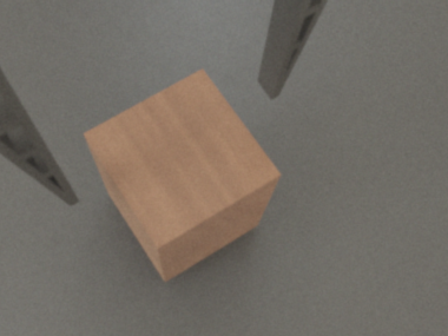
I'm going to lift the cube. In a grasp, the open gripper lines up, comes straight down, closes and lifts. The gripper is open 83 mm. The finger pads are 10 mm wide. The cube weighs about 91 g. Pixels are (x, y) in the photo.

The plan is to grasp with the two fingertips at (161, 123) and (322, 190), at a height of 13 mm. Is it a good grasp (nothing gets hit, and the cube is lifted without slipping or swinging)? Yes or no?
No
